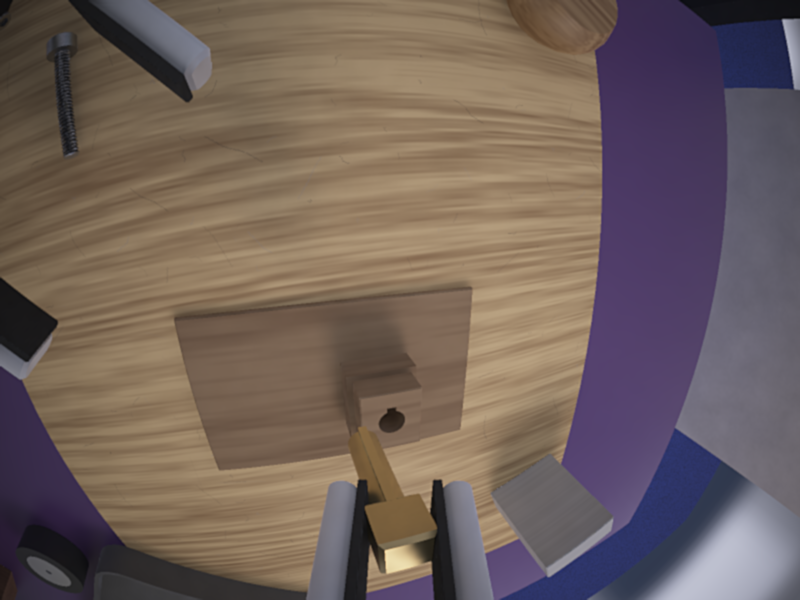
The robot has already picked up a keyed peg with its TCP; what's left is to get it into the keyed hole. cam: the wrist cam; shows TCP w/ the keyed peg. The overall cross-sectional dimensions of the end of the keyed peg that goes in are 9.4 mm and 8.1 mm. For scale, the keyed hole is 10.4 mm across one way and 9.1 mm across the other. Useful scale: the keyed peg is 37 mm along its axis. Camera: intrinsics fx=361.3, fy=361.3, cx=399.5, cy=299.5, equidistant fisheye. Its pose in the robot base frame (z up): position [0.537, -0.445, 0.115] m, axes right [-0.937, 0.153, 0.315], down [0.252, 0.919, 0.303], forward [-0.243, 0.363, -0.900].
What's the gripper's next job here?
Move the keyed peg 10.1 mm right and 14.4 mm to the far side. Then slide it straight in.
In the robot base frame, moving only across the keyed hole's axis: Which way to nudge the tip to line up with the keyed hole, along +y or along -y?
+y
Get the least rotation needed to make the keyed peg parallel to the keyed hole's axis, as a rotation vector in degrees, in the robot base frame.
[0, 0, 0]
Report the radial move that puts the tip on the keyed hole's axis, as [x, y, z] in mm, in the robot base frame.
[-11.9, 13.0, 0.0]
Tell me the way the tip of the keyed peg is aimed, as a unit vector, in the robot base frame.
[0.00, 0.00, -1.00]
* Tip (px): [362, 441]
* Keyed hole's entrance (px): [392, 422]
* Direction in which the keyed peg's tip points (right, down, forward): [-0.31, -0.30, 0.90]
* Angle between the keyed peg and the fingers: 18°
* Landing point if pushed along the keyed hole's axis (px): [348, 402]
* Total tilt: 0°
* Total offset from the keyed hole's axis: 17.6 mm
